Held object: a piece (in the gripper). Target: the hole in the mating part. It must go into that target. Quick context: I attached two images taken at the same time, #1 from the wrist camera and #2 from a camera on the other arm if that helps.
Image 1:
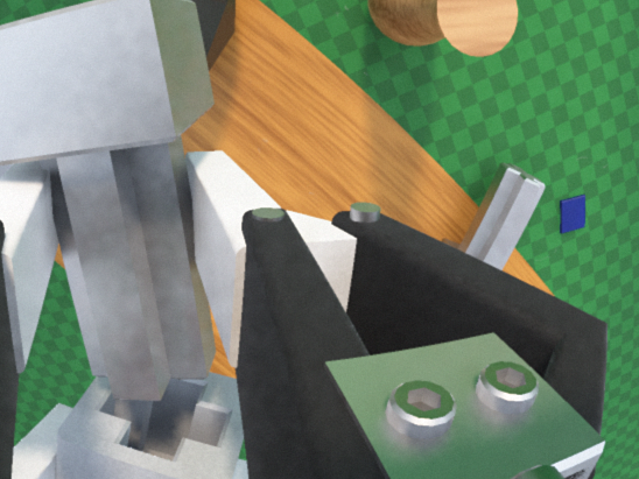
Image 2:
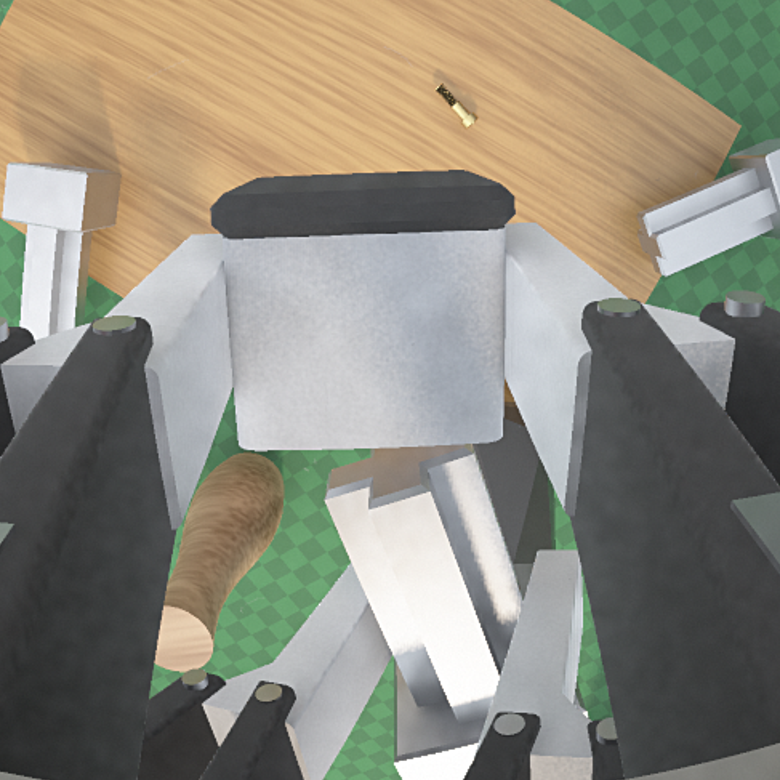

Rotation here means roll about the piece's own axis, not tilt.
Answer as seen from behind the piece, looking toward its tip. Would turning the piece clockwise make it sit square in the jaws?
no
